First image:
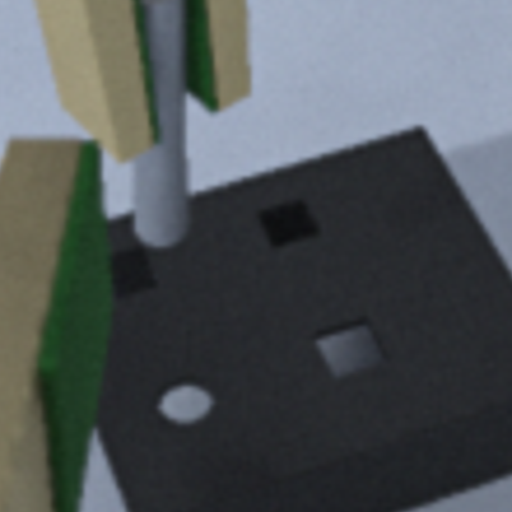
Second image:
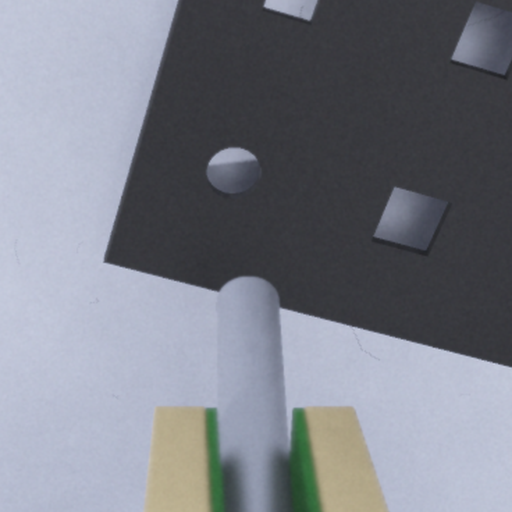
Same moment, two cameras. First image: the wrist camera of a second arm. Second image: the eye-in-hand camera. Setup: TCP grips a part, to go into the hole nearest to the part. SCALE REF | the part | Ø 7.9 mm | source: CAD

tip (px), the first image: [161, 224]
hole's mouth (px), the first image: [185, 400]
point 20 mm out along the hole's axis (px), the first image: [177, 325]
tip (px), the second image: [247, 302]
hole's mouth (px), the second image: [233, 173]
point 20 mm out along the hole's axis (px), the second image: [238, 233]
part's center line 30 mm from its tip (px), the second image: [254, 466]
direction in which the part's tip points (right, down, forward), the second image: [0.03, -0.70, 0.72]
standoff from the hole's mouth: 42 mm
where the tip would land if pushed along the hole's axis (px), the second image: [235, 163]
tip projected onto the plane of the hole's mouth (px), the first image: [180, 392]

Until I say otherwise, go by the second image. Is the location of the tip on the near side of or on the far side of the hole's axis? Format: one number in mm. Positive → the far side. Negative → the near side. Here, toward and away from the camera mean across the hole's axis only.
-2

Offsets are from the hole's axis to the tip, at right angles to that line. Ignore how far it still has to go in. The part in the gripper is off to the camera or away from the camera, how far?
To the camera, 2 mm.

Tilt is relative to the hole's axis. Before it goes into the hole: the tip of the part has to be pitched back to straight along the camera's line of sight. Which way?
Away from the lens

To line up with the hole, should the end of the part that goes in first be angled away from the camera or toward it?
away

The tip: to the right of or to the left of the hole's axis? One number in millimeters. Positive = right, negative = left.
0

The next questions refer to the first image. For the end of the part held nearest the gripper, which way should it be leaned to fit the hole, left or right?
left

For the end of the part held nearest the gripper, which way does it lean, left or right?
right
